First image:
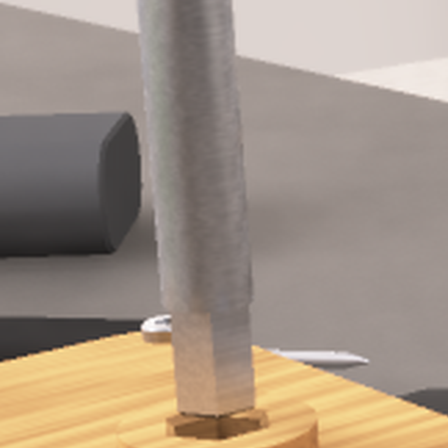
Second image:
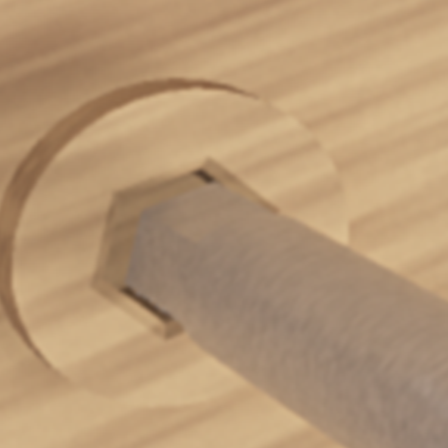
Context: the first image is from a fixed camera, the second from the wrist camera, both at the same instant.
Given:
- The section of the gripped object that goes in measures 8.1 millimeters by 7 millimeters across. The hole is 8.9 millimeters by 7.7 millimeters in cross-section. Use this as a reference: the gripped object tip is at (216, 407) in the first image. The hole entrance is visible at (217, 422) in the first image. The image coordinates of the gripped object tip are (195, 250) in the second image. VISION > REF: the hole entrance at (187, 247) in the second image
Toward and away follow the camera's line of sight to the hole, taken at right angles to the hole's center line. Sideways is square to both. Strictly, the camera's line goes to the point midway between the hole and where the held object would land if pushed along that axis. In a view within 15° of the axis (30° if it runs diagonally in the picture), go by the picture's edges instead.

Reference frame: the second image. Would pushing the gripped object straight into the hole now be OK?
Yes. It's lined up and straight, so slide it straight in.
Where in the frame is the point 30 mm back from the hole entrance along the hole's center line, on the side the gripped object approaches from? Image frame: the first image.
(191, 96)
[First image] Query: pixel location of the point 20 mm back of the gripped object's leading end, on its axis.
(199, 191)
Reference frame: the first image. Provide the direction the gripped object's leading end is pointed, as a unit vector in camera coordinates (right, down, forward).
[0.02, 0.95, 0.31]
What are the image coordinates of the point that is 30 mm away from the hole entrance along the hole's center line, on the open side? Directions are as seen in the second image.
(386, 368)
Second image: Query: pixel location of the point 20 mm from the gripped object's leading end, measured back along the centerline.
(322, 328)
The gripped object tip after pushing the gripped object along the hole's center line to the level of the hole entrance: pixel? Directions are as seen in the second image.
(186, 245)
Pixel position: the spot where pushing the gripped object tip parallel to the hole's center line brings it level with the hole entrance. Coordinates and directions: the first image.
(217, 423)
